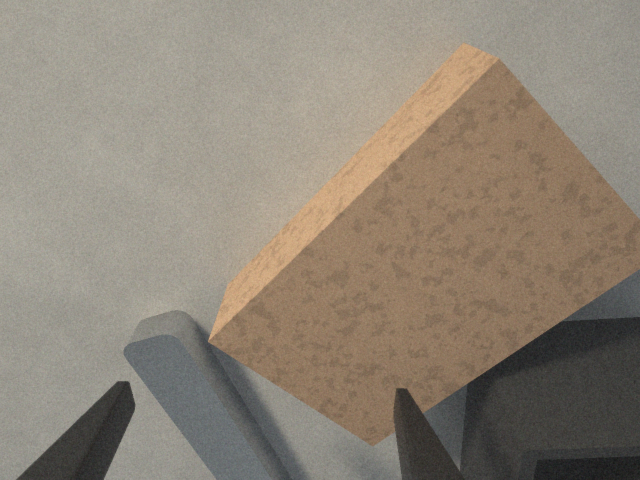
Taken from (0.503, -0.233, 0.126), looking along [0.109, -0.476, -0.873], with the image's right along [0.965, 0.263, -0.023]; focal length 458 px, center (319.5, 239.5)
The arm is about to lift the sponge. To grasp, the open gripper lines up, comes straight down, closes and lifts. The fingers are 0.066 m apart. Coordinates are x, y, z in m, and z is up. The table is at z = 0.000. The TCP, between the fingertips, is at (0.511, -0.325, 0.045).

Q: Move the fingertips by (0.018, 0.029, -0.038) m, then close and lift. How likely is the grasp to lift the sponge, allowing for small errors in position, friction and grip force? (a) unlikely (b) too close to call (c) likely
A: a

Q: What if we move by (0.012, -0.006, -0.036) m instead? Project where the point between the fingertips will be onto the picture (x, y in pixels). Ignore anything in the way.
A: (309, 330)

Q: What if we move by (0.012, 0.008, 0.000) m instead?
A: (317, 384)

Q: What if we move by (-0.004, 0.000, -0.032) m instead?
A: (262, 313)

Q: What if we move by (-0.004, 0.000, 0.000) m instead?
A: (247, 393)

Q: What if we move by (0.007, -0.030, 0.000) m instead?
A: (265, 472)
